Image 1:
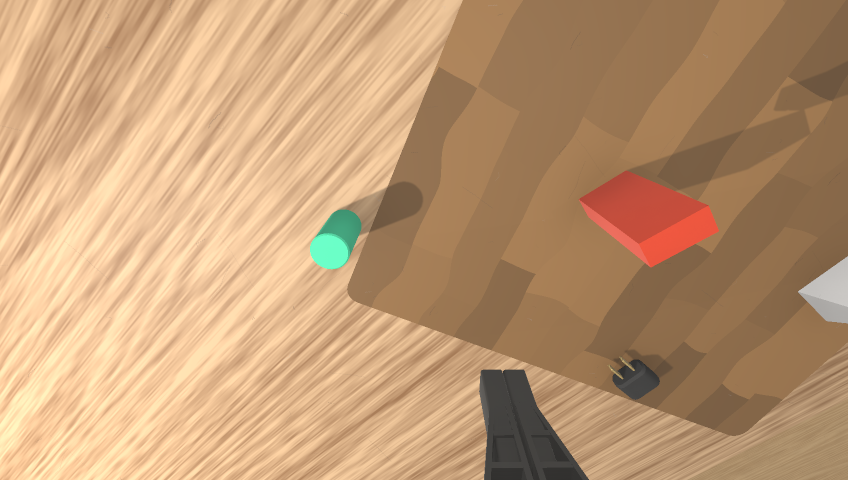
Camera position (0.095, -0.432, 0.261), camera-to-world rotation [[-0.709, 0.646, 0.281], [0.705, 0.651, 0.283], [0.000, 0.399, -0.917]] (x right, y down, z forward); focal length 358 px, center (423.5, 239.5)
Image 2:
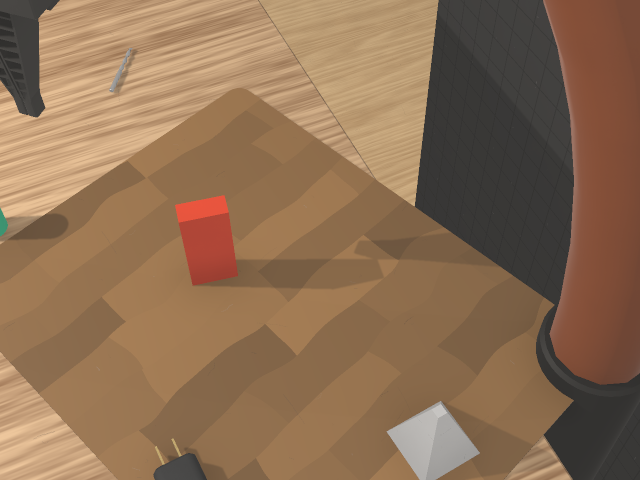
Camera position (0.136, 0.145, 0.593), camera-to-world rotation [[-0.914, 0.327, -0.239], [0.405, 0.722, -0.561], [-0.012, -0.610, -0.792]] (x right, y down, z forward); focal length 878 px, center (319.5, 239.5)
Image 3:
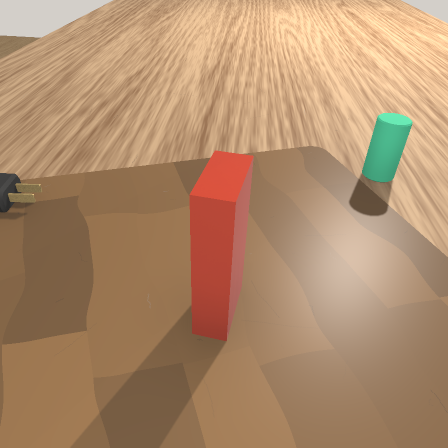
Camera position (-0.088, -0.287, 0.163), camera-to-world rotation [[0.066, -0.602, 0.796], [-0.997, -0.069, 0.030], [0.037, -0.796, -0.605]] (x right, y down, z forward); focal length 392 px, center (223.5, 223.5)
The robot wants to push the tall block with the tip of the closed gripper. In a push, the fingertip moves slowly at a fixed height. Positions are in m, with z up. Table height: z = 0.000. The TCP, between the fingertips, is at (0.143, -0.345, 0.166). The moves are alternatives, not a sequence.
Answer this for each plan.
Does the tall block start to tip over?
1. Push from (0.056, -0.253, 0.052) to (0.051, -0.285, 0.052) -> Yes.
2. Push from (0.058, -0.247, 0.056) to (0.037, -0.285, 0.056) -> Yes.
